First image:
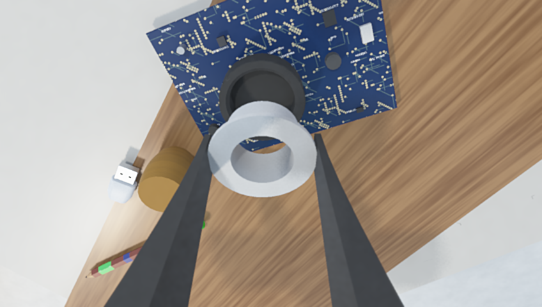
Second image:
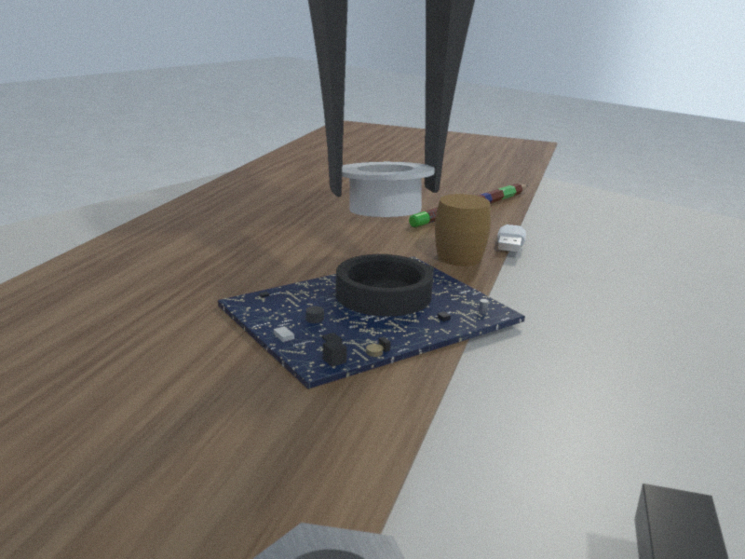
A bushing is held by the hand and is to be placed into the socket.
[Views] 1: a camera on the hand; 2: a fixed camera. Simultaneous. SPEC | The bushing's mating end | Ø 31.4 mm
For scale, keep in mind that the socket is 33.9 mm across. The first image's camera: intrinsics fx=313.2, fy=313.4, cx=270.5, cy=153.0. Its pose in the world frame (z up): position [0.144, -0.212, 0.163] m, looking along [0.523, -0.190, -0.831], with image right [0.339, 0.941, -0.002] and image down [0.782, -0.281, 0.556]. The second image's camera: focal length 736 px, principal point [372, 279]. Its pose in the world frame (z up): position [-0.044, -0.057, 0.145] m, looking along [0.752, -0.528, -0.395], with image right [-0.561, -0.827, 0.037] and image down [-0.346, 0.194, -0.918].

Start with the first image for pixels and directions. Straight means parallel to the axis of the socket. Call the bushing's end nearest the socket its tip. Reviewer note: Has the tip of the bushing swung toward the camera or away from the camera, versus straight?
The tip has swung 7.2° toward the camera.
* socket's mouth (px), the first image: [262, 103]
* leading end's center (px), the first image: [262, 132]
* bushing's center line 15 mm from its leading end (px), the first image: [262, 155]
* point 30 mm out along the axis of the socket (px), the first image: [260, 133]
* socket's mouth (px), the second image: [384, 271]
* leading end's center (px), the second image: [385, 209]
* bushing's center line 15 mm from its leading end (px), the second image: [385, 175]
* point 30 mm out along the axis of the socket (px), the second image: [387, 208]
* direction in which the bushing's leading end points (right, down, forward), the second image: [0.01, 0.96, 0.28]
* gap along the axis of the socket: 30 mm
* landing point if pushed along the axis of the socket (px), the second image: [382, 271]
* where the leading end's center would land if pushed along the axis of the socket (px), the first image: [264, 103]
